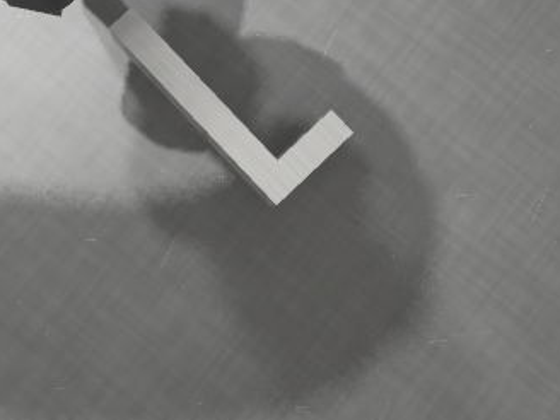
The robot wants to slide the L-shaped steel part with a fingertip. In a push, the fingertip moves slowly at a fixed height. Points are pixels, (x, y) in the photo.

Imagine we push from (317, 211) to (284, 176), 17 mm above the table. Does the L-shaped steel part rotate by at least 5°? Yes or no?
No
